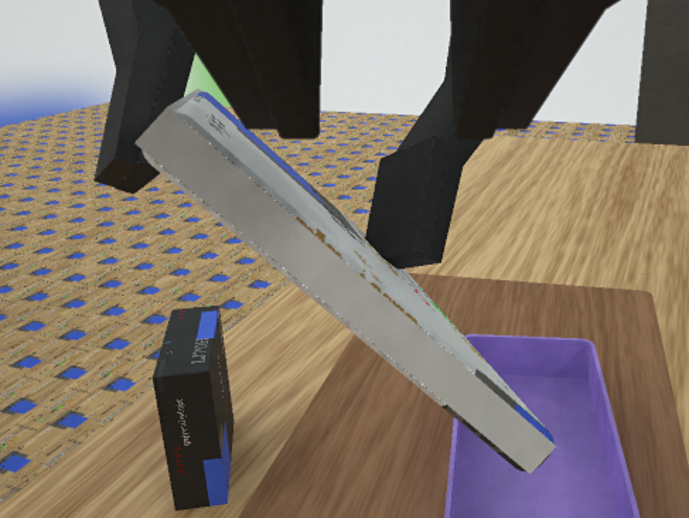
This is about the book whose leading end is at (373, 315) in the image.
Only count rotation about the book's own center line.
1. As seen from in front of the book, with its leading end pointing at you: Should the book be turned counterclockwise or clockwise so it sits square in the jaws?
counterclockwise
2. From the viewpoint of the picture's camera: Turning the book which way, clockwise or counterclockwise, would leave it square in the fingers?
counterclockwise
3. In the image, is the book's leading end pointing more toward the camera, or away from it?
toward
